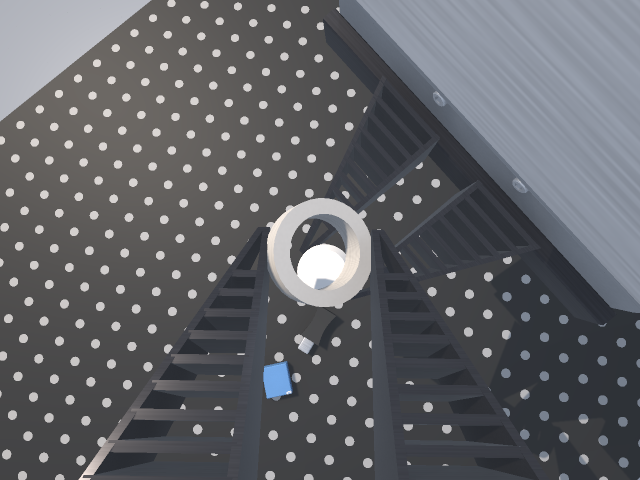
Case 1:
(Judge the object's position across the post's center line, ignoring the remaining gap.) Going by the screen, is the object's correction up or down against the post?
The correction is down on the screen.
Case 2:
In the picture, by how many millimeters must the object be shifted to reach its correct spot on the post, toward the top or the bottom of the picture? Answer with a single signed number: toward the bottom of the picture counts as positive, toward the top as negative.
+4 mm
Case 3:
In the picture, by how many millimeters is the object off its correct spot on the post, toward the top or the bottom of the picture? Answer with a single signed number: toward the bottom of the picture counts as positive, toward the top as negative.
-4 mm
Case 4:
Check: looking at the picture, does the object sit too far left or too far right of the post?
Too far left
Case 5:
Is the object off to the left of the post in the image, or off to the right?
It's off to the left.
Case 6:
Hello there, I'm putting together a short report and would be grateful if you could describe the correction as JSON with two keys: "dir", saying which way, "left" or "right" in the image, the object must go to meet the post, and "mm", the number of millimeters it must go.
{"dir": "right", "mm": 3}
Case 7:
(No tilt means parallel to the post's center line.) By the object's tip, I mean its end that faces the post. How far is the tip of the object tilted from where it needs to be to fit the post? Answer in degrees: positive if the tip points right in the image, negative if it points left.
-22°
